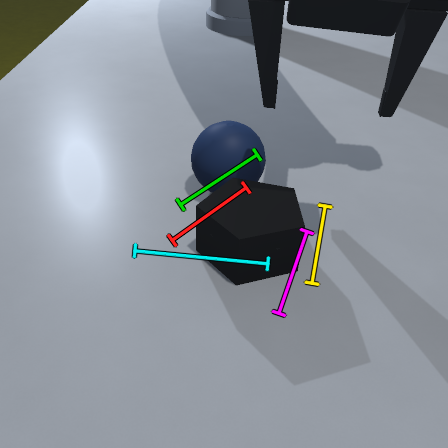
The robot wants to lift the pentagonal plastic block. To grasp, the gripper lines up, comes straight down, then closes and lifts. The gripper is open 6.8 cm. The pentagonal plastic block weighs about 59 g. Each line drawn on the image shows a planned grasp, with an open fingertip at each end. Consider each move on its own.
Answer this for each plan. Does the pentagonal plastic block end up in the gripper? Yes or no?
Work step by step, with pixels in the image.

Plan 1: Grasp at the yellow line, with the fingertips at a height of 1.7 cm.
Open fingertips: (311, 283) and (325, 206)
Way in: clear.
Between the pads: nothing. They close 0.4 cm to the side of it.
Answer: No

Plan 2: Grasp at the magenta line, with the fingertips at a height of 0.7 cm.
Open fingertips: (278, 313) and (306, 231)
Way in: clear.
The fingers overlap it by 2.3 cm from their tips.
They only catch its edge, so the first finger pushes it aside.
Answer: No
